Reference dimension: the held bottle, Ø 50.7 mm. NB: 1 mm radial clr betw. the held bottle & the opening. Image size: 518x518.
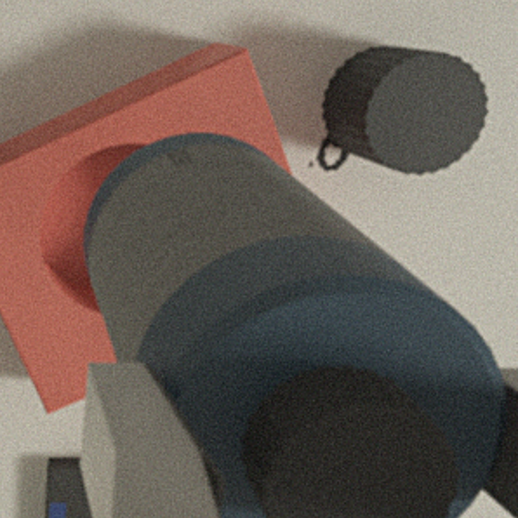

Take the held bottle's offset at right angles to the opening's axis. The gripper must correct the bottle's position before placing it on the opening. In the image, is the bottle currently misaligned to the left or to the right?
To the right
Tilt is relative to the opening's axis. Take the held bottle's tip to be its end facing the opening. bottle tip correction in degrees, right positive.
-4
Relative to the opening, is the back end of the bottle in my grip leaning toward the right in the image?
No
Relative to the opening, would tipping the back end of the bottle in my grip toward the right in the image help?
Yes
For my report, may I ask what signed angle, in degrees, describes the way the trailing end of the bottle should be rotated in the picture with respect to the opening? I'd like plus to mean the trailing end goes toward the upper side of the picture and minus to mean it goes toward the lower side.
+3°
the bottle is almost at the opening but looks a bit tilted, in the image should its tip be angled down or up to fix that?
its tip should be angled down.
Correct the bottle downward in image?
Yes
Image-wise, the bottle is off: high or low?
High
